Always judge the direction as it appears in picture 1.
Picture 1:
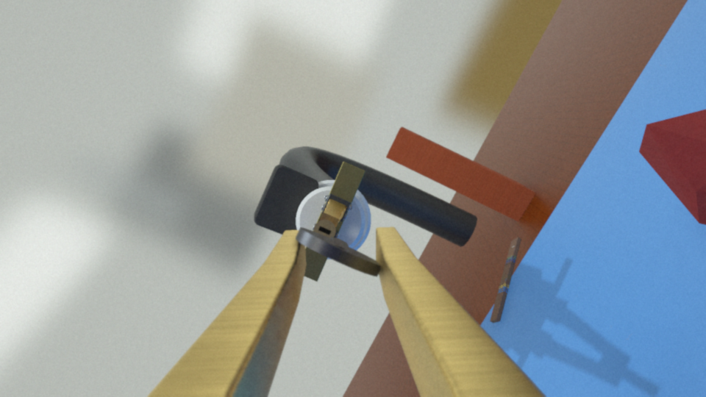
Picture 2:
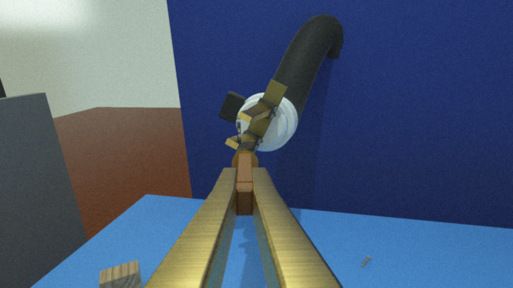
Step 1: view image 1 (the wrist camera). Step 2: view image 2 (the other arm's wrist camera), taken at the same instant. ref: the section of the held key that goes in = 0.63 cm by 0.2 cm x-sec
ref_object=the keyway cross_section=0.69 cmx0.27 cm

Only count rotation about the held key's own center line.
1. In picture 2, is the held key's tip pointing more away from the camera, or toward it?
Toward

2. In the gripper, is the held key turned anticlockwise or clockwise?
Clockwise

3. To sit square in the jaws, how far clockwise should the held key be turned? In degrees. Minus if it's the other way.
-27

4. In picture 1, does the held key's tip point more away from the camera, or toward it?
Away
